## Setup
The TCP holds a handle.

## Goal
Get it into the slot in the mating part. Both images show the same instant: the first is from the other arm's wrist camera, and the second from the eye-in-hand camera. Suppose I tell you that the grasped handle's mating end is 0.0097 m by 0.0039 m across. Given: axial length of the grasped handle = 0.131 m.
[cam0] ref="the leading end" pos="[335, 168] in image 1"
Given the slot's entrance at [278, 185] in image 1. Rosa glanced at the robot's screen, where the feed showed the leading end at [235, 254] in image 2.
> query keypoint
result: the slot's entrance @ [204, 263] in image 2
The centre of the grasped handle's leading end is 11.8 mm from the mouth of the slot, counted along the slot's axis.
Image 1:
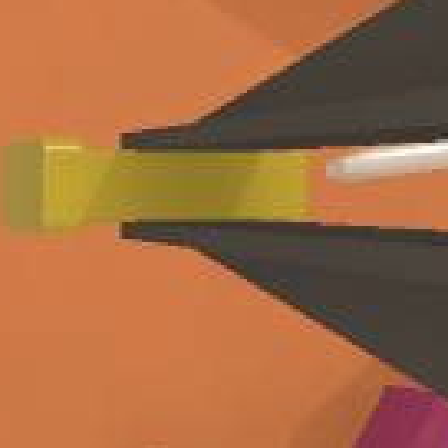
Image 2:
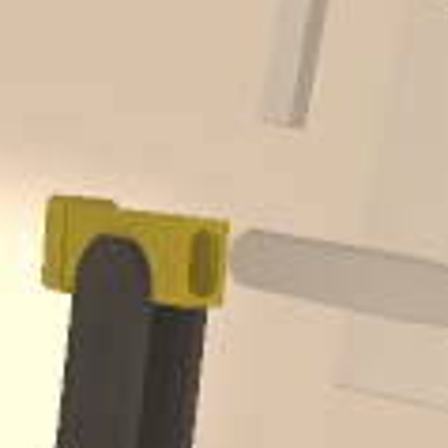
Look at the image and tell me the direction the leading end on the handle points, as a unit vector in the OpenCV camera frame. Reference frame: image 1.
[-0.92, 0.11, -0.38]

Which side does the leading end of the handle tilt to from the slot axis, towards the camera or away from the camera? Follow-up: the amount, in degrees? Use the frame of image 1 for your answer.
1° away

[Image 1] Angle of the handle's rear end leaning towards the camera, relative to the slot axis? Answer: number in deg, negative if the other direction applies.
+1

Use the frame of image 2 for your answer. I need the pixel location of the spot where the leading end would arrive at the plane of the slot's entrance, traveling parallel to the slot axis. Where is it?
[192, 248]

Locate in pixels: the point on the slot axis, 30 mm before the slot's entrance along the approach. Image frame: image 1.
[437, 185]

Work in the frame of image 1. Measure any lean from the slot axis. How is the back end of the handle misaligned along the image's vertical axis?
Tilted up

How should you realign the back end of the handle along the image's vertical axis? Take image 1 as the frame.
Tilt it down

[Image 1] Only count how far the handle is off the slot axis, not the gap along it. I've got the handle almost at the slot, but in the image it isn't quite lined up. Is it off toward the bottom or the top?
top

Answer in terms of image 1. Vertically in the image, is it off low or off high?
High

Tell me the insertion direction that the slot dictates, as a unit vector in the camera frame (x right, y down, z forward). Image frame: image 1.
[-0.91, 0.00, -0.40]

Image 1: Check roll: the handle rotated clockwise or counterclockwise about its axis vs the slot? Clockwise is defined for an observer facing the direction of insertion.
Clockwise

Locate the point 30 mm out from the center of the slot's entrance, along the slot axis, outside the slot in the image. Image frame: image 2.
[318, 280]

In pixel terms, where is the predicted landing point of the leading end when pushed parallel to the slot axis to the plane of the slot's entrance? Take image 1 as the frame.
[270, 167]

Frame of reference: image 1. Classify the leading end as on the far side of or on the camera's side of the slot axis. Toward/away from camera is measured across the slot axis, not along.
Far side

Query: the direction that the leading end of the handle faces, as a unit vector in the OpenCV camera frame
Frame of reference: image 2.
[-0.66, -0.17, 0.73]
